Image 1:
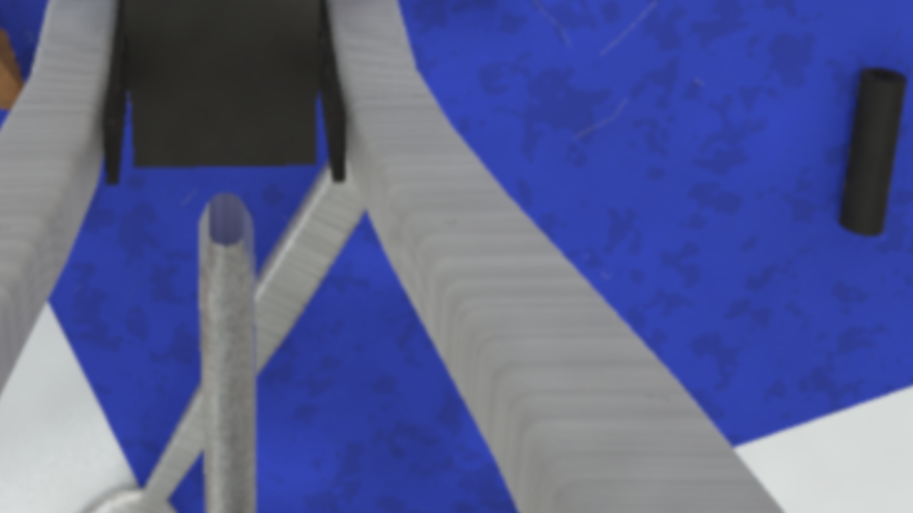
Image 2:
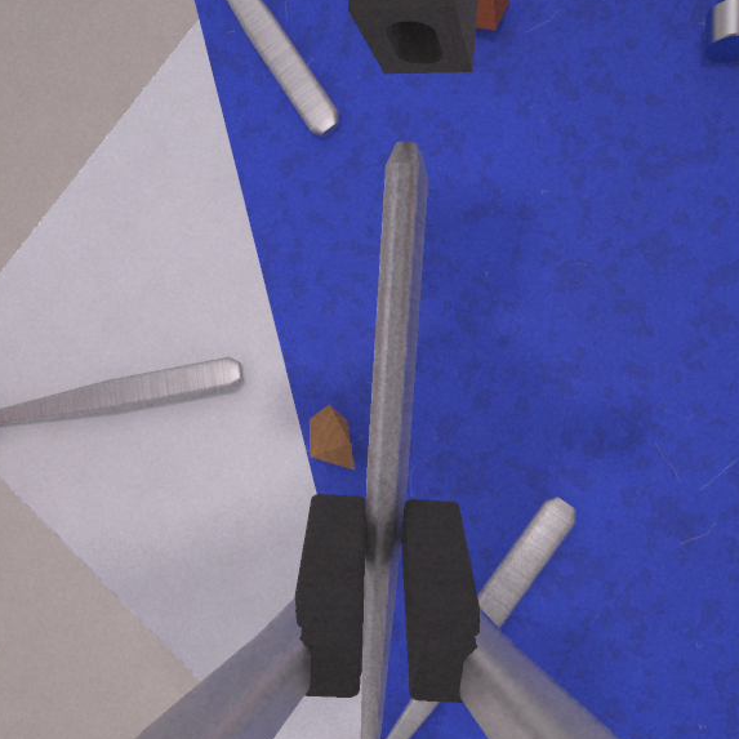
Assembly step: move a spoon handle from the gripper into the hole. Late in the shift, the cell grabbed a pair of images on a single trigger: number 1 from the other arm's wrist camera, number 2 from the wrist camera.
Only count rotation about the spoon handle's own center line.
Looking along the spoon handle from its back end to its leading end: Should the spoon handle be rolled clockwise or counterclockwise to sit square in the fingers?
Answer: Clockwise

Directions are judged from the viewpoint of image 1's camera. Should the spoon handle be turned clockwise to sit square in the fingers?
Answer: No
